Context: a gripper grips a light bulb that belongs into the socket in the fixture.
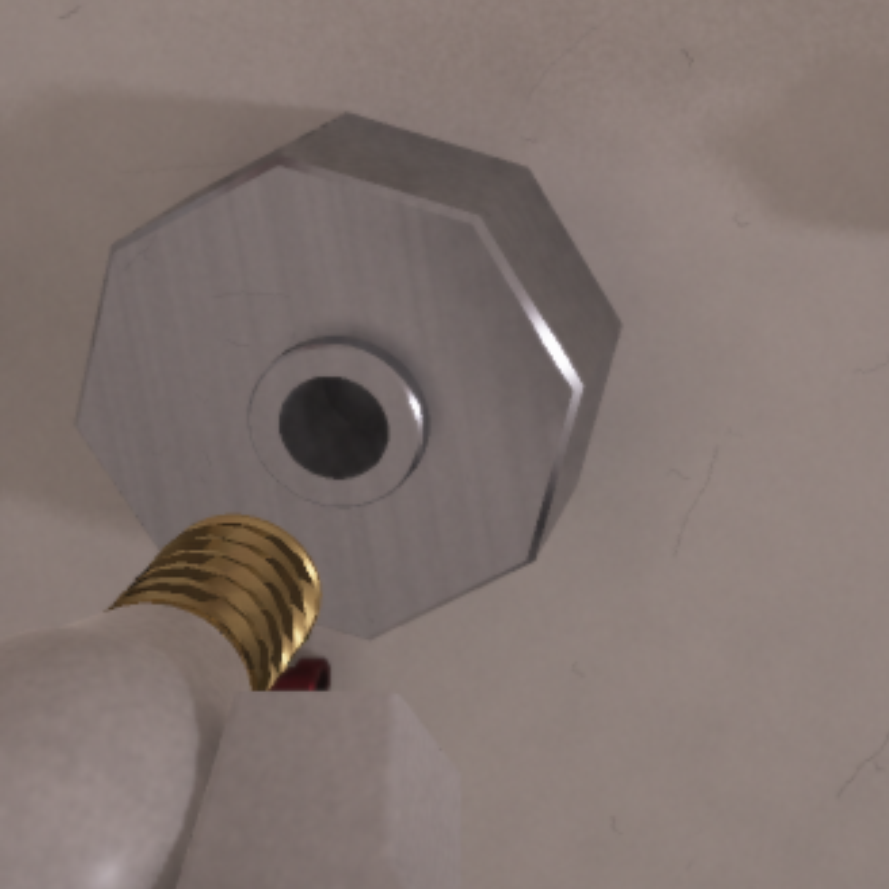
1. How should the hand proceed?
Shift the light bulb 21.4 mm left and 18.8 mm toward the bottom of the picture. Then slide it straight in.
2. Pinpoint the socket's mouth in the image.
(333, 428)
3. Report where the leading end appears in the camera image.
(243, 585)
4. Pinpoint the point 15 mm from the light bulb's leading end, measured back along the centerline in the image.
(134, 716)
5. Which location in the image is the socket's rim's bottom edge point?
(338, 479)
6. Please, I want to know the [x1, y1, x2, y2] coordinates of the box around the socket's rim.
[278, 376, 388, 479]
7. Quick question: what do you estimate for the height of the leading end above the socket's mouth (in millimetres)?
64.2 mm
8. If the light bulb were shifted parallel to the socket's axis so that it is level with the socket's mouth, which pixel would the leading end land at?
(514, 270)
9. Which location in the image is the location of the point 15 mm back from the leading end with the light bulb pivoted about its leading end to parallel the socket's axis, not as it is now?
(133, 712)
